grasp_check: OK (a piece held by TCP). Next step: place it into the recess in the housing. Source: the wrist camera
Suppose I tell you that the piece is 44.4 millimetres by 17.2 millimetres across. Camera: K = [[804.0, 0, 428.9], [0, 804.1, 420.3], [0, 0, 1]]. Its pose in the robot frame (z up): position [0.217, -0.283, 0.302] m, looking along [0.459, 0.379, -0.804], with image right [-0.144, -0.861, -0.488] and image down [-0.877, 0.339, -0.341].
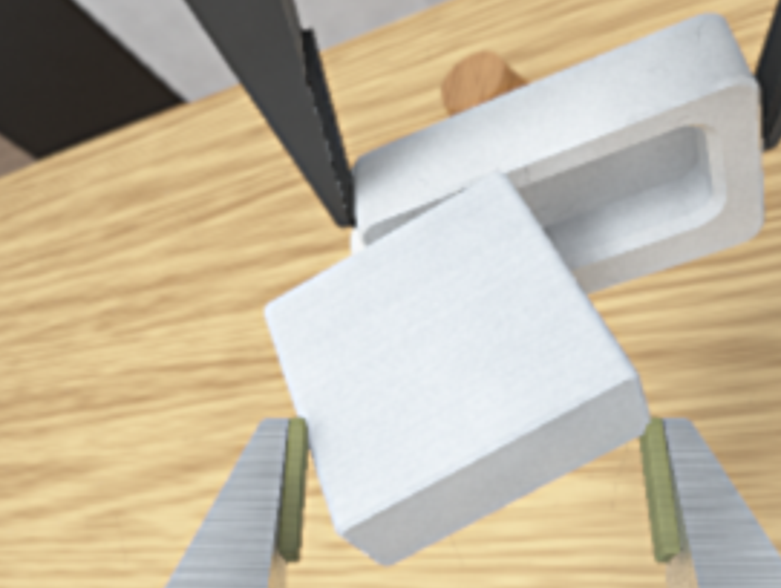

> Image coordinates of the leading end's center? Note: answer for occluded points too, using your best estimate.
(399, 269)

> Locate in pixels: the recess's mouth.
(570, 223)

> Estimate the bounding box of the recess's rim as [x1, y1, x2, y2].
[418, 125, 717, 302]

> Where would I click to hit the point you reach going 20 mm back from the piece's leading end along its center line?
(440, 355)

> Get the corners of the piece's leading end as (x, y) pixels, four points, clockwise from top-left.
(264, 306), (499, 169), (526, 234), (311, 356)

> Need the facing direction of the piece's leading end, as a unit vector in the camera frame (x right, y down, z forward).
[-0.34, -0.76, 0.56]

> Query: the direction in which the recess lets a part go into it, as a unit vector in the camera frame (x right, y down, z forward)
[-0.12, -0.86, 0.49]

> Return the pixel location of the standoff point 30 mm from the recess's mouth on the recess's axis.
(610, 367)

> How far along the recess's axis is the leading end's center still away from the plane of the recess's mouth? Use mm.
7.2 mm

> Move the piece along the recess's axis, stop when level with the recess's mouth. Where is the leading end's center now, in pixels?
(394, 237)

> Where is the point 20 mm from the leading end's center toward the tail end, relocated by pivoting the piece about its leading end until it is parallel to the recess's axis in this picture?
(412, 369)

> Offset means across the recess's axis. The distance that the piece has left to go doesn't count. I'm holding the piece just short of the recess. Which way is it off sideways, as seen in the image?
Left.

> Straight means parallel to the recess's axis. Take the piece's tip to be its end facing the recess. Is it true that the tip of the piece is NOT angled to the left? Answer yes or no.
no

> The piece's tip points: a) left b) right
a

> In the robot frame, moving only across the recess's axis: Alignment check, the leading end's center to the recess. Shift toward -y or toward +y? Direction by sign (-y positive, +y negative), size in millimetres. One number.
26.2

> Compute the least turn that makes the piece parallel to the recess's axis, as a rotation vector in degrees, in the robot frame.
[-1, 1, -14]

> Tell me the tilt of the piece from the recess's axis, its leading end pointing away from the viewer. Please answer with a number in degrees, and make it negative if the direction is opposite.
3.7

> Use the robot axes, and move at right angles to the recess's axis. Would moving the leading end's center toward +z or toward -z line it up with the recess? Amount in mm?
15.6 mm -z

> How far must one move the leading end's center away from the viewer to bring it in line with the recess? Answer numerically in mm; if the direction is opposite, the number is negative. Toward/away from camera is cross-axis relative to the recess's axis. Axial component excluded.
6.5

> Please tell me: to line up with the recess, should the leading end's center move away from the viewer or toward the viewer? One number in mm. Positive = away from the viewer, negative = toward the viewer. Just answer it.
6.5

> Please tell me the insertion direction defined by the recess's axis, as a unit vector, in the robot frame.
[1.00, 0.00, -0.04]

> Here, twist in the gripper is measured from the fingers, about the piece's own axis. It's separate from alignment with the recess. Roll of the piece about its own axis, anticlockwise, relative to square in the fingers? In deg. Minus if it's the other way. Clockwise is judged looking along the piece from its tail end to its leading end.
22.1
